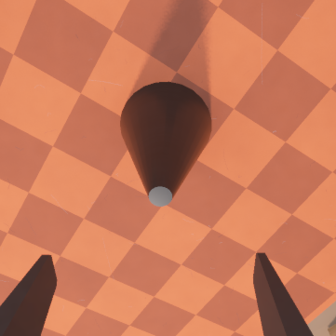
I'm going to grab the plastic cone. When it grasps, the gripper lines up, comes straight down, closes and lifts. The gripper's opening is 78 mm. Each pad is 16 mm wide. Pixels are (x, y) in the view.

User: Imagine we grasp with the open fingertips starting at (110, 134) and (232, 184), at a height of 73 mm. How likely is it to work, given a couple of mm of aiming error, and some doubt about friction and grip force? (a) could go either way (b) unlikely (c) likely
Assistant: a
